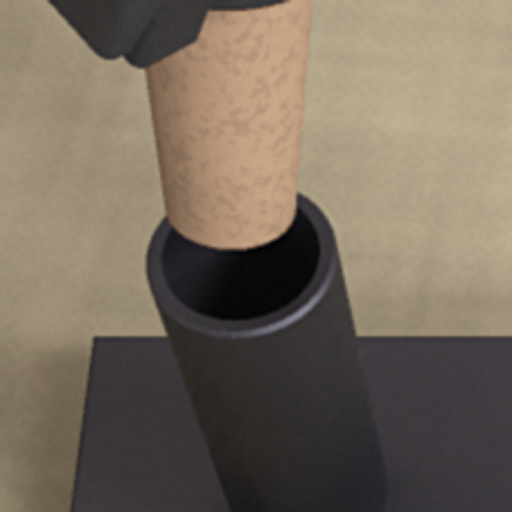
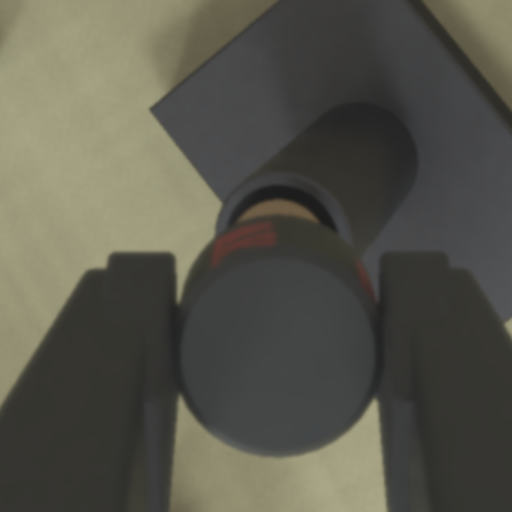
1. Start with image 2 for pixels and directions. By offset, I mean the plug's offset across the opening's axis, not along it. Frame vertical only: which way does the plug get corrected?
Toward the bottom
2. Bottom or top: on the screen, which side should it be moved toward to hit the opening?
bottom
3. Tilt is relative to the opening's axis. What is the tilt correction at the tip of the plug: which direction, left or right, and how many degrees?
Right, 15°
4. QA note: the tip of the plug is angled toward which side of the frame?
Left
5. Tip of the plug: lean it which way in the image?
Right
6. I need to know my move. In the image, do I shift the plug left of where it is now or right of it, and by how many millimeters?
Left of it, 0.9 mm
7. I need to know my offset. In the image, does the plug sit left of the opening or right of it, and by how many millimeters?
Right of it, 0.9 mm
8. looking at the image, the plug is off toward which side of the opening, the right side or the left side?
the right side
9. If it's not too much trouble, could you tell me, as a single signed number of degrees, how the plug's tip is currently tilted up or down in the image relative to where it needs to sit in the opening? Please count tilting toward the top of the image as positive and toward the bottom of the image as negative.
-4°
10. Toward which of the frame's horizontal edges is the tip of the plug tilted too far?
Toward the bottom edge
